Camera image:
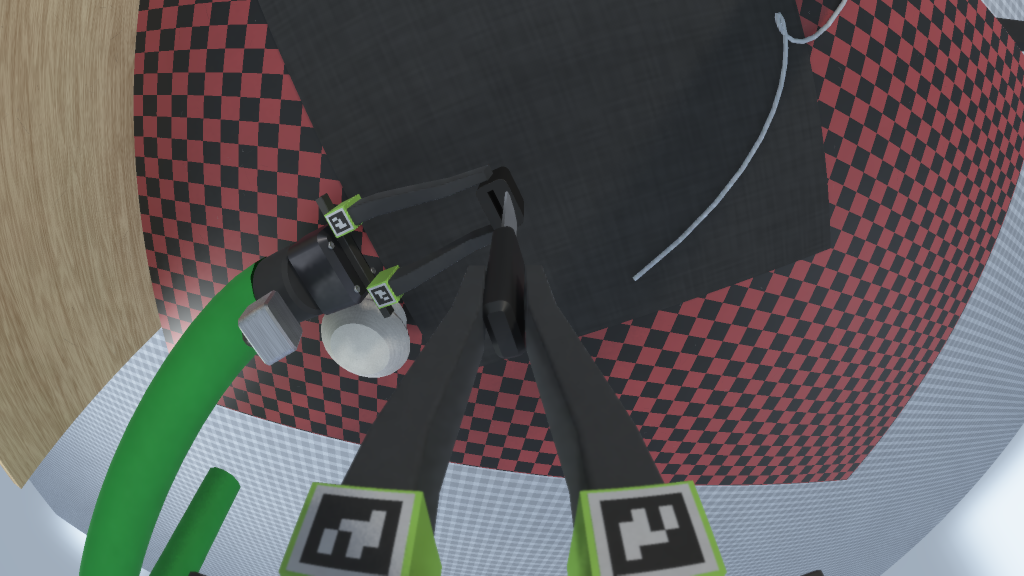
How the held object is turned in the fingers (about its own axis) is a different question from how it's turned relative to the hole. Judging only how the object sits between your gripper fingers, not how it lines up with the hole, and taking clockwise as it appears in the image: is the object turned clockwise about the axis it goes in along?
No
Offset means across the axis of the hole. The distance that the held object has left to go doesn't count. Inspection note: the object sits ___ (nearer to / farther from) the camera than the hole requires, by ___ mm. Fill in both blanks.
Nearer to, 5.8 mm
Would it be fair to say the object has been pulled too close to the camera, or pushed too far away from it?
pulled
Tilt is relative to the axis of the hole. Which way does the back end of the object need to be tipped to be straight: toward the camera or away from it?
The back end needs to be tipped toward the camera.
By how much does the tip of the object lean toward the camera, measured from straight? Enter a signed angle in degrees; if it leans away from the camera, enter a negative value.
2.3°
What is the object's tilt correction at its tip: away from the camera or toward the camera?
The tip needs 2.3° away from the camera.
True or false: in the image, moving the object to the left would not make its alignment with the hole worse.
True
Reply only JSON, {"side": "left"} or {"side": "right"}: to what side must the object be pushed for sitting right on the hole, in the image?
{"side": "left"}
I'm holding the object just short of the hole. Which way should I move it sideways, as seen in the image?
Left.
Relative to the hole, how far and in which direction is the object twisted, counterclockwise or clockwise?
It's twisted 9.3° clockwise.
